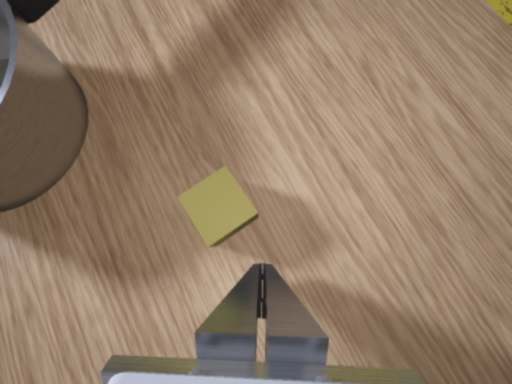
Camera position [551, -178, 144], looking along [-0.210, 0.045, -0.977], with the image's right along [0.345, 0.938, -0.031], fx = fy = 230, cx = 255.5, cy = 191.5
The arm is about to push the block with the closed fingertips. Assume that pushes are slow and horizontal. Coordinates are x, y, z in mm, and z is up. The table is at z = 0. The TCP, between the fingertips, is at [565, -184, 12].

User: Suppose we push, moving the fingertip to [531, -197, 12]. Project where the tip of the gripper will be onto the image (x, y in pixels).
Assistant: [220, 219]

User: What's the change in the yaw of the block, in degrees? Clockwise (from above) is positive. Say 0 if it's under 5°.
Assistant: 23

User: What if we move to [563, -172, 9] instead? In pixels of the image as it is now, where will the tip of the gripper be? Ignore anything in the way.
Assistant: [281, 258]

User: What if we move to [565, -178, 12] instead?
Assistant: [272, 266]
